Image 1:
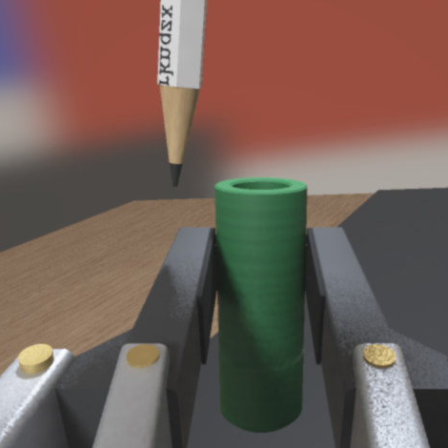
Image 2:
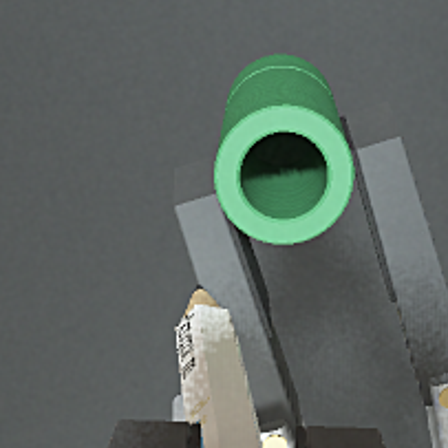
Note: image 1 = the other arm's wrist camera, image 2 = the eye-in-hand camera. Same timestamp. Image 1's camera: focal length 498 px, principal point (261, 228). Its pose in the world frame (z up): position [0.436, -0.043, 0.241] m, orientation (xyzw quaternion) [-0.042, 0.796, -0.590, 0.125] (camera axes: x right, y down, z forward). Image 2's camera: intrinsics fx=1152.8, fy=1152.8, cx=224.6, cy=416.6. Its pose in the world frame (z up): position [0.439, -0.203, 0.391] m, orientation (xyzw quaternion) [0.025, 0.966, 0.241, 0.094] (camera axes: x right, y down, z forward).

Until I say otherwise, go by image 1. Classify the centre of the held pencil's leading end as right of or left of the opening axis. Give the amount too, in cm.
Left, 1.87 cm
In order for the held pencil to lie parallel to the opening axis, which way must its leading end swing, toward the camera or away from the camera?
Toward
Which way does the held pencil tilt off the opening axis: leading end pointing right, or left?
Left
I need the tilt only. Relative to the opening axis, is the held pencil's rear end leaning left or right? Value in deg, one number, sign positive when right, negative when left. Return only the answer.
+6
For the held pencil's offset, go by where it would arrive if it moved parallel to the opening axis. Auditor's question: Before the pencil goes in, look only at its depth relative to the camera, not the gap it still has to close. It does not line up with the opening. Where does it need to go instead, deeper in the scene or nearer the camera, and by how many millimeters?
Deeper in the scene, 10.9 mm
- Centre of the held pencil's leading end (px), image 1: (174, 186)
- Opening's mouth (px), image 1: (261, 184)
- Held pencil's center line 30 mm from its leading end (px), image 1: (183, 30)
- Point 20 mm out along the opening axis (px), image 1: (261, 94)
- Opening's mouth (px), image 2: (283, 177)
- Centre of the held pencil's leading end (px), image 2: (198, 287)
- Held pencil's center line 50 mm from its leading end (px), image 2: (222, 422)
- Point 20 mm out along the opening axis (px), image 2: (285, 210)
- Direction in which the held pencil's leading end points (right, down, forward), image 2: [-0.08, -0.42, 0.90]
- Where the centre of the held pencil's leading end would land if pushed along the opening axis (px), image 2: (199, 284)
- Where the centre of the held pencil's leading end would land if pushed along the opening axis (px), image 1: (175, 194)
